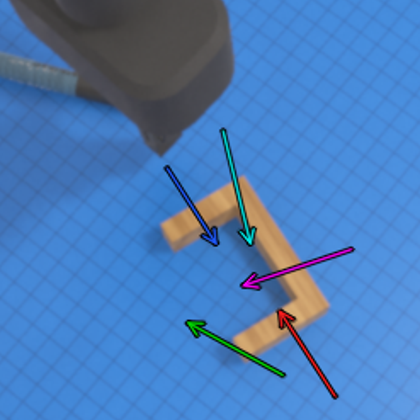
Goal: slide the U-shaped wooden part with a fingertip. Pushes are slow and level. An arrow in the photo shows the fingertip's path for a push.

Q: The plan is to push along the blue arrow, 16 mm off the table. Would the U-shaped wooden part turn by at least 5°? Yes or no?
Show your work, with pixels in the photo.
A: The push goes from (167, 168) to (215, 243).
In the photo, it goes mostly down.
The center of mass is at (256, 262).
The push's line passes left of the center of mass.
Pushing down, left of the center of mass, turns it counterclockwise.
Answer: Yes
